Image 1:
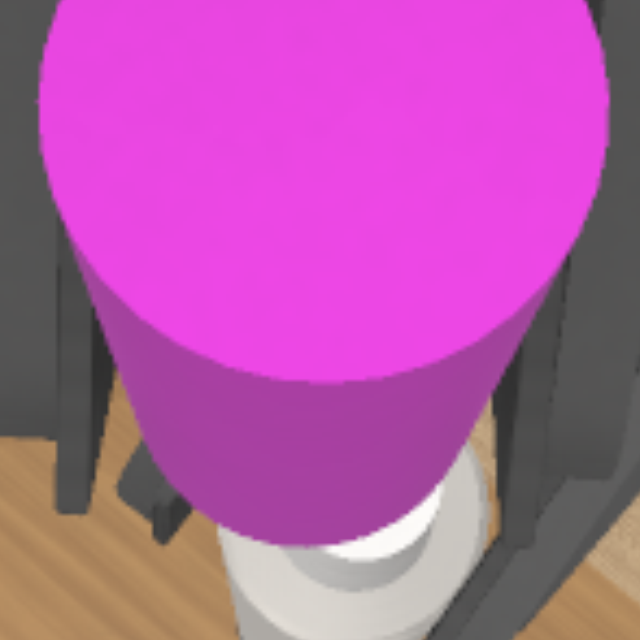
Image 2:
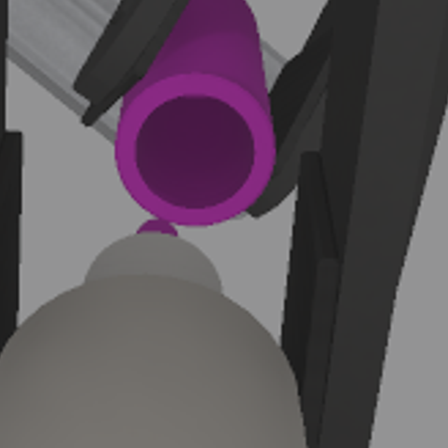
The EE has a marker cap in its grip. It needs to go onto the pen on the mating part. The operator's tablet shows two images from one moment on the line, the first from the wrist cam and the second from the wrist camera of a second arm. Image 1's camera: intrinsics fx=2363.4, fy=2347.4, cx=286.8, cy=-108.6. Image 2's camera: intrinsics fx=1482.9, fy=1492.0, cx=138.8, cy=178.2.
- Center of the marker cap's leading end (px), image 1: (304, 370)
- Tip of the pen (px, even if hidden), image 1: (368, 452)
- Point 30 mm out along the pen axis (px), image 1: (395, 351)
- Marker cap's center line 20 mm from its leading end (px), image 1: (311, 271)
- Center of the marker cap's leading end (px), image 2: (194, 152)
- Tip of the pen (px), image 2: (157, 238)
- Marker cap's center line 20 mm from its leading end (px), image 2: (195, 90)
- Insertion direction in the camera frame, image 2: [-0.04, 0.33, -0.94]
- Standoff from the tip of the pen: 27.4 mm
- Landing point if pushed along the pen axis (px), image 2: (193, 273)
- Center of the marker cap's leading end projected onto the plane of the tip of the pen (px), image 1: (298, 458)
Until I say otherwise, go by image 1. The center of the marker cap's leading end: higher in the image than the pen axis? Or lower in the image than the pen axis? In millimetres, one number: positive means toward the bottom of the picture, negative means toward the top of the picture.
+0.3
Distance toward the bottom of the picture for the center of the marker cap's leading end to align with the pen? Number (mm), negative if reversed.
-0.3
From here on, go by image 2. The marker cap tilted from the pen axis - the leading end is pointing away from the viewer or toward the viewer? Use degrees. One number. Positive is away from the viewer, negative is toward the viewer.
0
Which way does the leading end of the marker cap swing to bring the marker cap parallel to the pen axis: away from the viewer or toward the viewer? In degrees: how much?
0°
